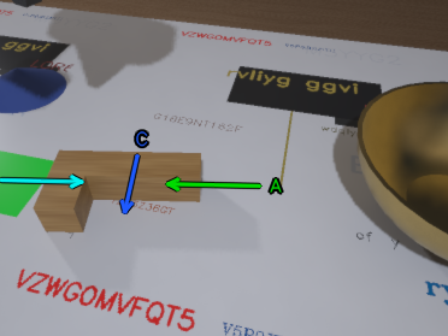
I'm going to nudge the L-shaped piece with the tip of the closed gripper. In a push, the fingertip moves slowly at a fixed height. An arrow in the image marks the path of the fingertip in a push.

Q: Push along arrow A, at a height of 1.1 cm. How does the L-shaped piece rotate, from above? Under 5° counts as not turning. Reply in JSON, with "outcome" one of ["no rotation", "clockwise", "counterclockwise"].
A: {"outcome": "no rotation"}

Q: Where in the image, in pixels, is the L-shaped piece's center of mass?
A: (116, 181)

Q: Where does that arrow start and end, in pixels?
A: From (259, 185) to (168, 184)
